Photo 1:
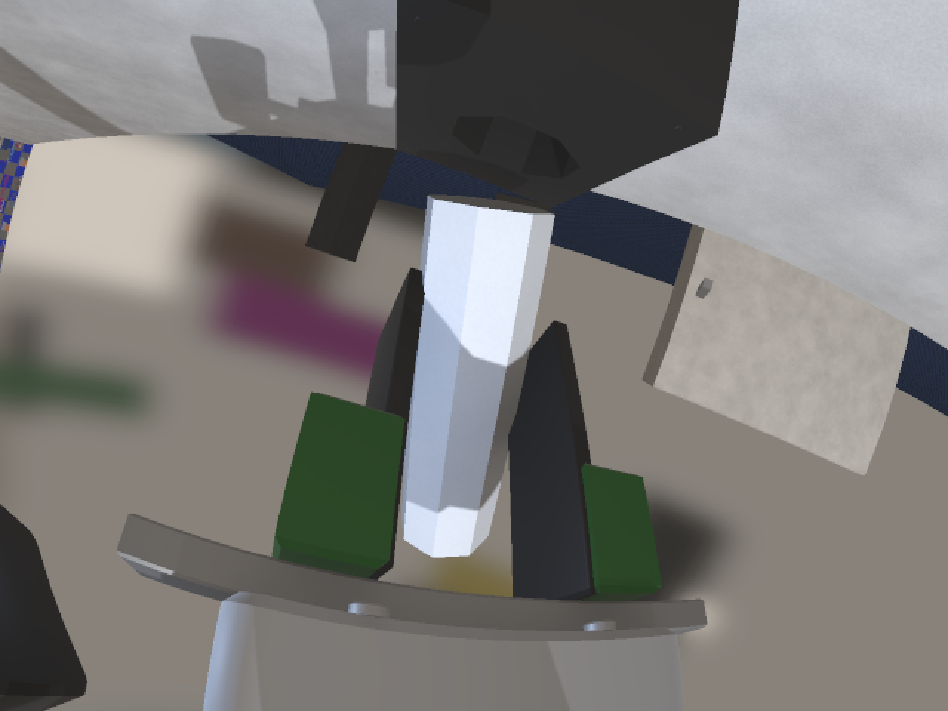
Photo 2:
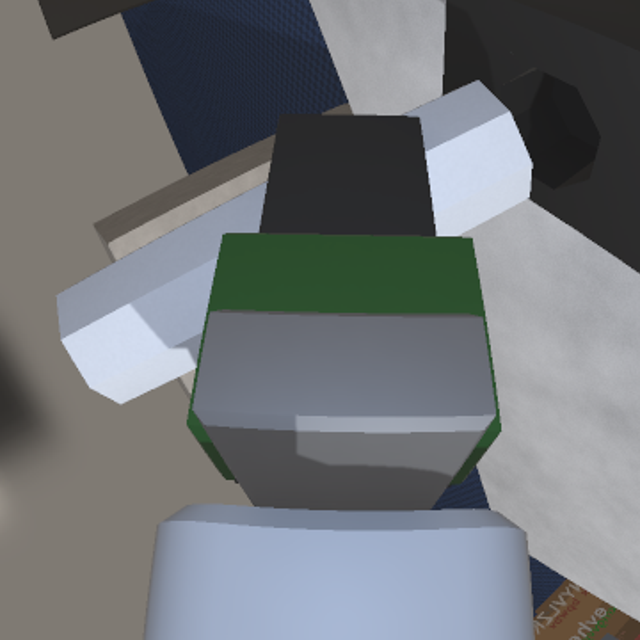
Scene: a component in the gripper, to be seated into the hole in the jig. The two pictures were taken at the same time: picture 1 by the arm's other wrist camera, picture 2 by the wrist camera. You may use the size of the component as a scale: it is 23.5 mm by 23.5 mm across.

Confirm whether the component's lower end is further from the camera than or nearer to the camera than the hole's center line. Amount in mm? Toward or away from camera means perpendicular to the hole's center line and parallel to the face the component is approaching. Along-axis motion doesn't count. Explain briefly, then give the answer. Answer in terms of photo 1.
Photo 1: tip at [490, 203], hole at [514, 148]
Photo 2: tip at [494, 140], hole at [545, 130]
Let g be the gap along the axis, d the offset away from photo 1's camera, and s the offset to the right in photo 1
s ≈ -0.7 mm
In photo 1 it looks 11.8 mm out along the axis: 0.93 g + 0.37 d = 11.8
In photo 2 it looks -3.4 mm across the axis (down is positive): -0.69 d + 0.73 s = -3.4
Solving: g = 11.0 mm, d = 4.2 mm
Answer: Further, 4.2 mm

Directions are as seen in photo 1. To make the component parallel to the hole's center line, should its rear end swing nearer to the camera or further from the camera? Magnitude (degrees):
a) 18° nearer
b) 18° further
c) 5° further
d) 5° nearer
a

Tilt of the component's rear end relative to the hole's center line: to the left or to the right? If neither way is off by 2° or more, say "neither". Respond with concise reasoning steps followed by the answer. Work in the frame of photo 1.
Tip at [490, 203]
50 mm back along its center line: [459, 421]
If it were straight, that would be at [407, 440]
The difference has a component of 46.0 px to the right
At about 4.57 px/mm, that's 46.0 / 4.57 = 10.1 mm
Its rear end leans asin(10.1 / 50) = 12° that way, so its tip points to the left
Answer: Right

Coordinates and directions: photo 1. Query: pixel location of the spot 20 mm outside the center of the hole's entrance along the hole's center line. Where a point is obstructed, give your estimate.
[479, 243]

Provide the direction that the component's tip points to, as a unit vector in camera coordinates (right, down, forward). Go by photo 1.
[0.12, -0.89, -0.44]

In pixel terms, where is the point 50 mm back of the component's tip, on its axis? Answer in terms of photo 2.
[255, 260]

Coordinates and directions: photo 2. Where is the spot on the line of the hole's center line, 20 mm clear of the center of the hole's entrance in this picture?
[481, 169]

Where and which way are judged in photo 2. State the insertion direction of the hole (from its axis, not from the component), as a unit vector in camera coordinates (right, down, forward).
[0.79, -0.46, 0.40]

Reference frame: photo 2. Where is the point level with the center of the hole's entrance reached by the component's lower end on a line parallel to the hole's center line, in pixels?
[528, 121]

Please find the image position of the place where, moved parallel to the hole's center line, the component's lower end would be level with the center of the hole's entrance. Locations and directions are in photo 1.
[508, 154]
